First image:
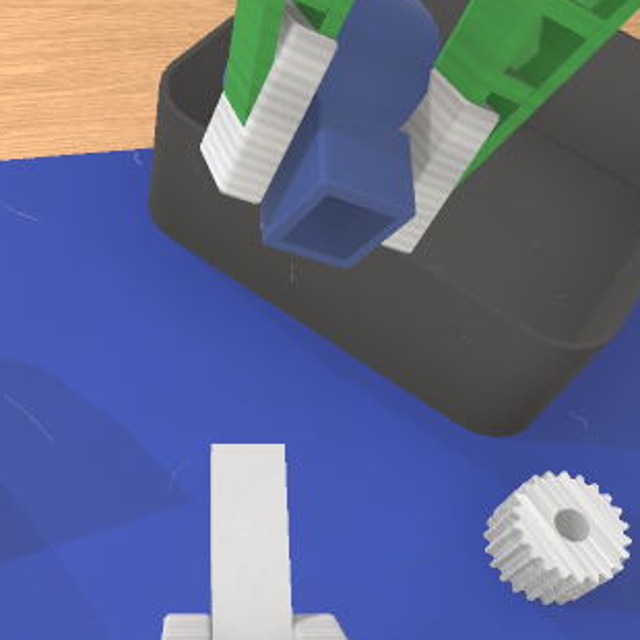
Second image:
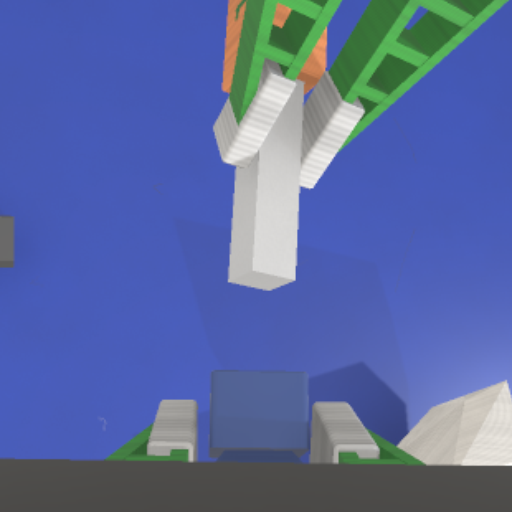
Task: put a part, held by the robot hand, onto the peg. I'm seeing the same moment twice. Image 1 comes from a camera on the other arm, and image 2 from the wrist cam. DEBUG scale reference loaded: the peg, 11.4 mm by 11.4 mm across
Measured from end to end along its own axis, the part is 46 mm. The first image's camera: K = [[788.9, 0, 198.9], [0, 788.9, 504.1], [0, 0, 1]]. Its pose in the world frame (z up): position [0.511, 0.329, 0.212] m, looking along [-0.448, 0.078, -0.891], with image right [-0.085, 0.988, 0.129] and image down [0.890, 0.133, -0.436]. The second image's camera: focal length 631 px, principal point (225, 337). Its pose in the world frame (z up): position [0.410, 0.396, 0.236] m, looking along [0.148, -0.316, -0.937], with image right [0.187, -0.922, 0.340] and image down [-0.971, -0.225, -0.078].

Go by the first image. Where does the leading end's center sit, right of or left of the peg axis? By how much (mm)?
15.7 mm right
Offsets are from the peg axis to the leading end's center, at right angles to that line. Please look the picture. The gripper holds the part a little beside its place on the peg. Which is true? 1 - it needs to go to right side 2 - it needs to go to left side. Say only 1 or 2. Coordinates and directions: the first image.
2
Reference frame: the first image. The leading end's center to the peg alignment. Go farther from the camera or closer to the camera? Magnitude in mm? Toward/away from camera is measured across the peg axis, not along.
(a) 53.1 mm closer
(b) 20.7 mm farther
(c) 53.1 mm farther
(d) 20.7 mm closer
b
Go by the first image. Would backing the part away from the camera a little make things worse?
No
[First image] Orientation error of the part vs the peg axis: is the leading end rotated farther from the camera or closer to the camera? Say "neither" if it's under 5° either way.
Farther
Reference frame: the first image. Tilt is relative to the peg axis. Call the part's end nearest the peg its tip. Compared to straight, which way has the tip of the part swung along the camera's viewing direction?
Away from the camera
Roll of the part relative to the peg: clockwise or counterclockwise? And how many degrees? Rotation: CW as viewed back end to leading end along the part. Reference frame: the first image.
27° counterclockwise
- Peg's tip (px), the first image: (245, 458)
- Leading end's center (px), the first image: (337, 229)
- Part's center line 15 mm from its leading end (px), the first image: (332, 143)
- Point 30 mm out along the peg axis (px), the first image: (242, 303)
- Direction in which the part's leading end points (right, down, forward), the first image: [0.00, 0.97, -0.26]
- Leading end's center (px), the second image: (256, 381)
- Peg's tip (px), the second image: (261, 281)
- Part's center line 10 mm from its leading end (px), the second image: (256, 435)
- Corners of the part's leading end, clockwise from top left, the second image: (210, 369), (308, 371), (296, 391), (210, 390)
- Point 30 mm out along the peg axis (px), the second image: (253, 410)
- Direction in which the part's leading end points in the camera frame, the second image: [0.01, -0.96, 0.29]
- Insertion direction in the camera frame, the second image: [0.07, -0.98, 0.20]
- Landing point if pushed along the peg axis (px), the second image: (264, 242)
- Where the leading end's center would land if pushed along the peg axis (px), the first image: (349, 390)
